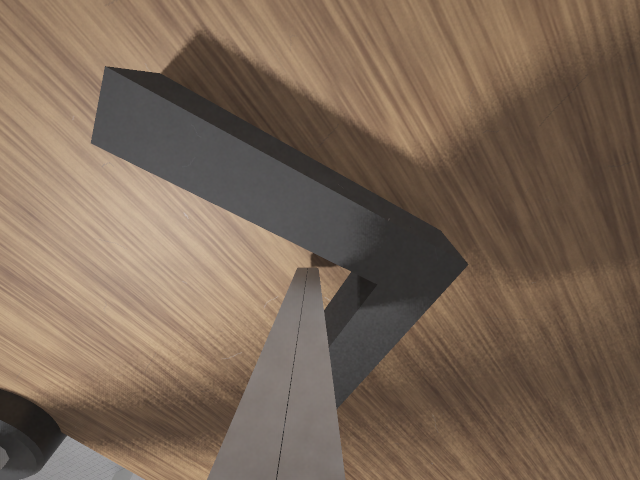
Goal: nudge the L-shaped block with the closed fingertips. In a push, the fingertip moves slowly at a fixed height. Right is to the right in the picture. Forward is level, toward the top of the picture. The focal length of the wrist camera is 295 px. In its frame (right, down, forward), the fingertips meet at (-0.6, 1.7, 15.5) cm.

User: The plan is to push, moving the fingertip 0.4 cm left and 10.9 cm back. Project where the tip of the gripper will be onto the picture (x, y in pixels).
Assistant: (304, 406)

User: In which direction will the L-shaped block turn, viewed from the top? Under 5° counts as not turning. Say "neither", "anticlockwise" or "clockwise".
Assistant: anticlockwise
